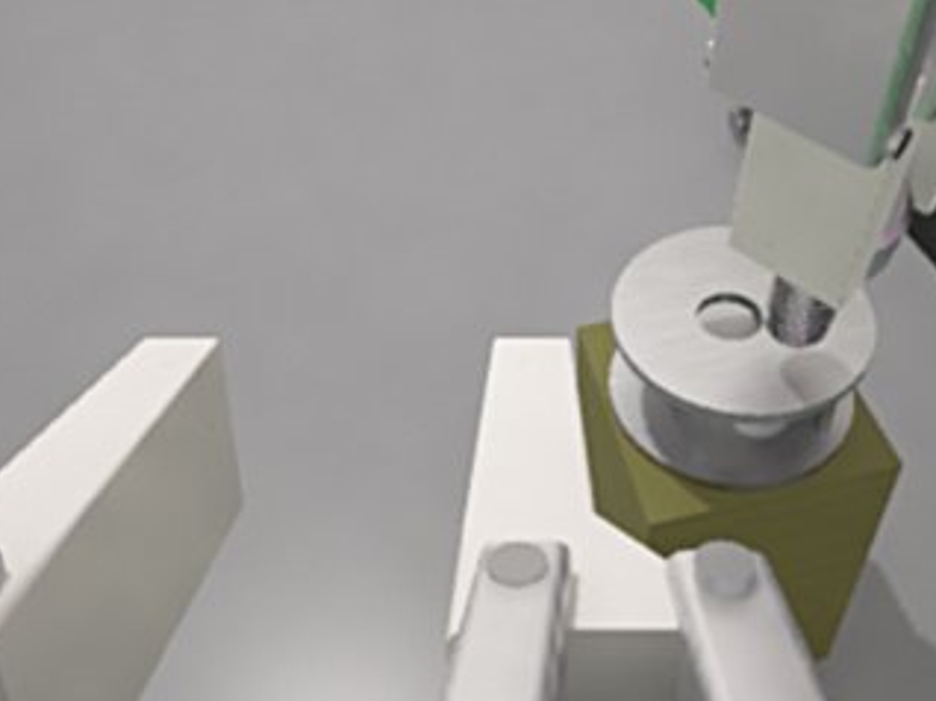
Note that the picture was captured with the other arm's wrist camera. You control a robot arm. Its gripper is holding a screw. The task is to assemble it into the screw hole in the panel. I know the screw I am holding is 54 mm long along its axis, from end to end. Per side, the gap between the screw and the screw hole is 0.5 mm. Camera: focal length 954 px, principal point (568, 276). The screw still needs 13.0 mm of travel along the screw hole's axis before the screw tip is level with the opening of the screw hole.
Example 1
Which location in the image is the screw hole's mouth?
(729, 316)
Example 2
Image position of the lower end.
(795, 319)
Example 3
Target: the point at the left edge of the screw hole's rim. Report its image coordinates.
(697, 310)
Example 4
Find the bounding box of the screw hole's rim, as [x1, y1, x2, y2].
[696, 293, 763, 340]
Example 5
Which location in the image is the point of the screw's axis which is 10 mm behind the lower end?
(803, 300)
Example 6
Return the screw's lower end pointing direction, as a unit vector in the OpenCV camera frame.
[0.04, 0.47, 0.88]
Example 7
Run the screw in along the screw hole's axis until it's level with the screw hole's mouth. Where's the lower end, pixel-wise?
(787, 356)
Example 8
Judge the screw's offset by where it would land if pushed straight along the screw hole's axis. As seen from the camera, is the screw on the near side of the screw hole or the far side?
near
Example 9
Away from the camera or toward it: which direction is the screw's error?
Toward the camera.
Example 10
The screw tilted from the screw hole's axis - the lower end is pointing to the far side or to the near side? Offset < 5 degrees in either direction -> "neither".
far side
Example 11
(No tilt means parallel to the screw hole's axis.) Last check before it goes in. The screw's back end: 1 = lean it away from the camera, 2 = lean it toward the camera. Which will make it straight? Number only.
1
